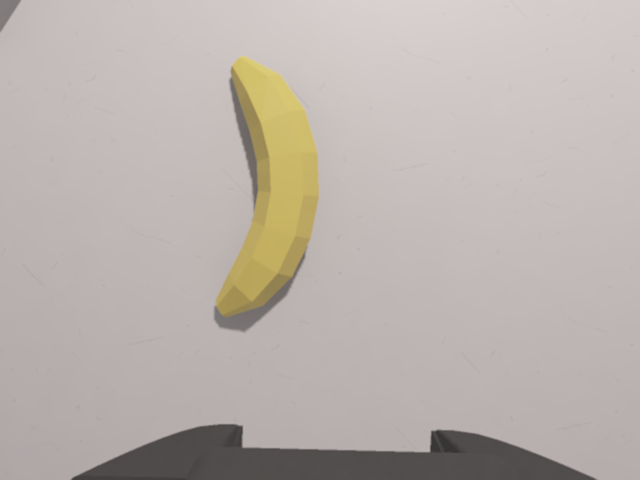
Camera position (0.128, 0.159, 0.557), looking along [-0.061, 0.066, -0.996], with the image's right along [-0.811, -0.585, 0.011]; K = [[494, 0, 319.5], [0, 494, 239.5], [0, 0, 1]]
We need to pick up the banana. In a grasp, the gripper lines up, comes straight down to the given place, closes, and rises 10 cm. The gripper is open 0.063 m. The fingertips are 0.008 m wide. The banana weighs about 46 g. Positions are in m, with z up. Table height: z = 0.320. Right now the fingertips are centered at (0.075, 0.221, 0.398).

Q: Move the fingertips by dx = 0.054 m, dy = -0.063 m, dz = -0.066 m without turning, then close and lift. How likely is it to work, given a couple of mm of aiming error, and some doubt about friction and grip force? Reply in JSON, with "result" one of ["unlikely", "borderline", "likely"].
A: {"result": "borderline"}

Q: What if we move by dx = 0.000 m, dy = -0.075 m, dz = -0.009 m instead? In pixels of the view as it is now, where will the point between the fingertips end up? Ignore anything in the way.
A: (463, 255)

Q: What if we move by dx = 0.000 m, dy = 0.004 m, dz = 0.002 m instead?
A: (330, 449)

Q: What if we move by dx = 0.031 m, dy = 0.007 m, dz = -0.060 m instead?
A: (267, 347)

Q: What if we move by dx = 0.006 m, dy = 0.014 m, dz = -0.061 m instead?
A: (302, 390)

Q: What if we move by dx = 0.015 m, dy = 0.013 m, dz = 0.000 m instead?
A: (279, 443)

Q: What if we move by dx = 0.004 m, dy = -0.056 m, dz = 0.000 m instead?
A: (427, 298)

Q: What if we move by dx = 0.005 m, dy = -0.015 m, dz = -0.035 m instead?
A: (344, 360)
